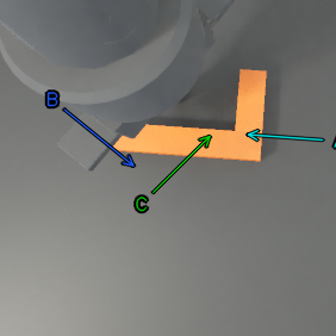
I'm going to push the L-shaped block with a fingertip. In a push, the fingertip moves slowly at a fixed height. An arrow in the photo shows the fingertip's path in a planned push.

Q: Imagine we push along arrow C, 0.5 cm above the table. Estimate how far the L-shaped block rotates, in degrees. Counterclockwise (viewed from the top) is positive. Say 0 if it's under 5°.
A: 0
